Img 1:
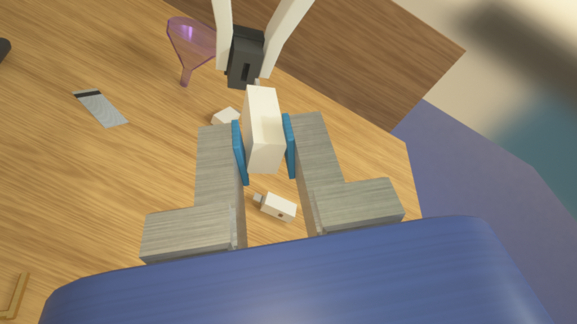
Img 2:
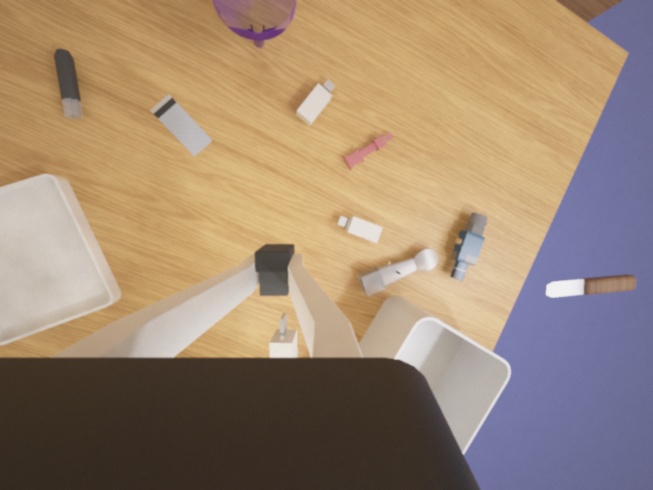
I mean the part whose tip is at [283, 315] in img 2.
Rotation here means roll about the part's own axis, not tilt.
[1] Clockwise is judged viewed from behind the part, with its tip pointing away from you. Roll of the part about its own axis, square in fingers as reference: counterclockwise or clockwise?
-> Clockwise

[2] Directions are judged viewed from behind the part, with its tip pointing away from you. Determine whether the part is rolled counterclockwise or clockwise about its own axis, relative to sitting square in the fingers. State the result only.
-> Clockwise
